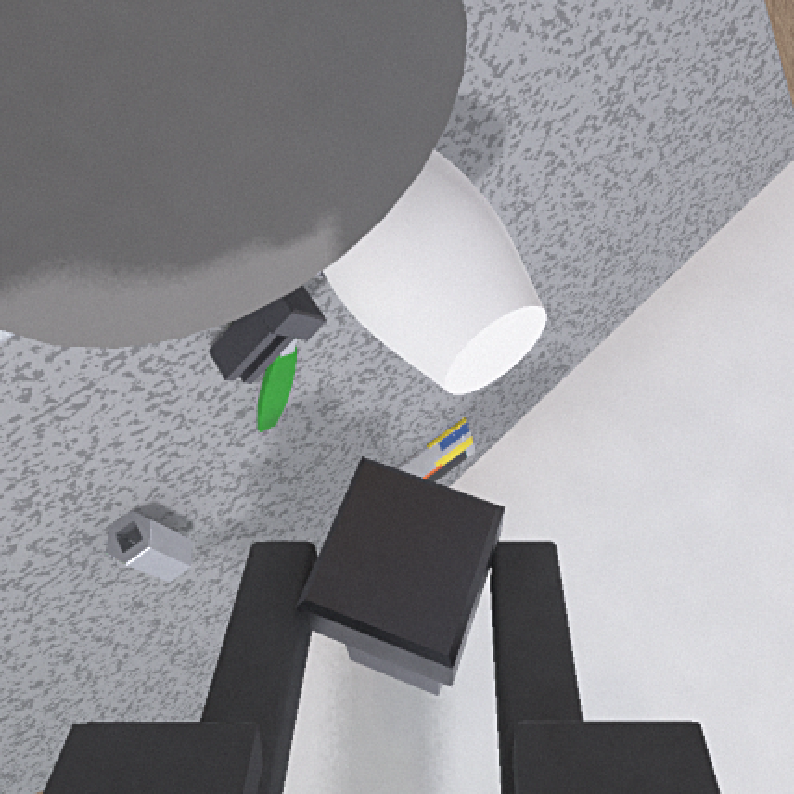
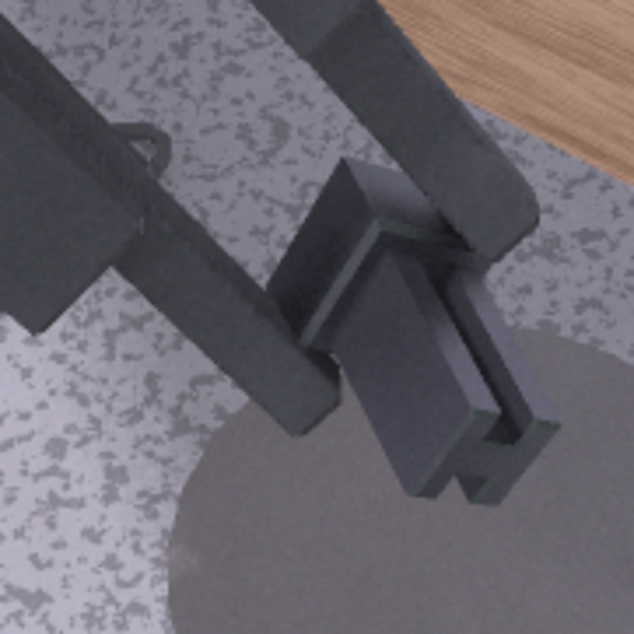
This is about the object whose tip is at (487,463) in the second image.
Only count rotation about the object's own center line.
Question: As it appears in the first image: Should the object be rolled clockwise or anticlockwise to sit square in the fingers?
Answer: Anticlockwise

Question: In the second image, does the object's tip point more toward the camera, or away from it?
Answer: Toward

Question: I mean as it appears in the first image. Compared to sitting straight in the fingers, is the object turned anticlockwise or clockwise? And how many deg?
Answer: Clockwise, 20°
